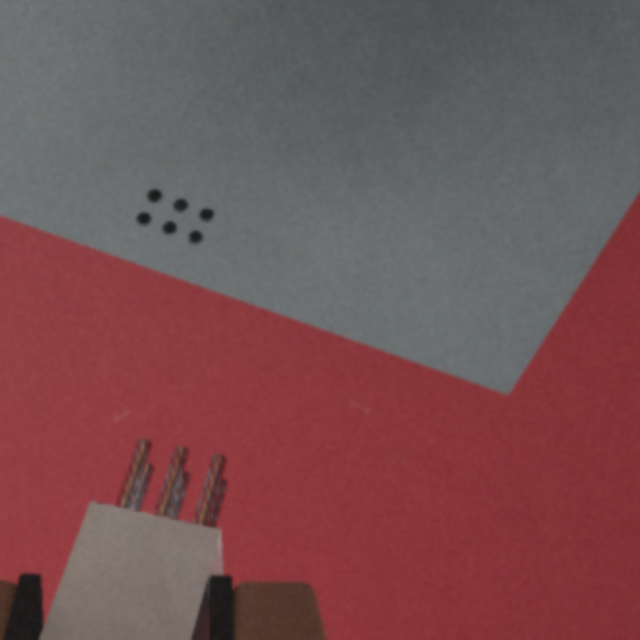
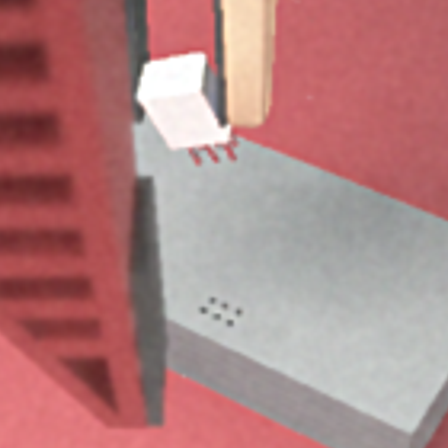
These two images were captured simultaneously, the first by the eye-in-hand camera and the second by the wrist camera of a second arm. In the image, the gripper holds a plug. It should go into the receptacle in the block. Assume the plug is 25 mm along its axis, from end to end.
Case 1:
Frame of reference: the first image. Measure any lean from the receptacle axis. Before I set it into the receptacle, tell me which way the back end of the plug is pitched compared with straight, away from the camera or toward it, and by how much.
Away from the camera by 14°
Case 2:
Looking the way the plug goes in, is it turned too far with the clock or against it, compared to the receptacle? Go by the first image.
Against it
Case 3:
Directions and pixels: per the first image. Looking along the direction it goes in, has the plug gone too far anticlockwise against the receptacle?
Yes
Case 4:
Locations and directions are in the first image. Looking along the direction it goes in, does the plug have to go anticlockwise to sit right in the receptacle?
No
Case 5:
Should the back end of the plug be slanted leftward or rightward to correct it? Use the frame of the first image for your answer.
It should be slanted rightward.
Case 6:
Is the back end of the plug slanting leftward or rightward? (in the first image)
It slants leftward.
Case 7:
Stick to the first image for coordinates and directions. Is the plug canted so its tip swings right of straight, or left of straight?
Right
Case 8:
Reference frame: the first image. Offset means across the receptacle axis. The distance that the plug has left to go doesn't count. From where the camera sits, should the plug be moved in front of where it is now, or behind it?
behind
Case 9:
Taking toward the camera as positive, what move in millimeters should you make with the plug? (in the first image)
-1.1 mm
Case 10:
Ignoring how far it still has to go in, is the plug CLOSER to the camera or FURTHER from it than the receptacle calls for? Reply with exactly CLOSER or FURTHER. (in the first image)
CLOSER
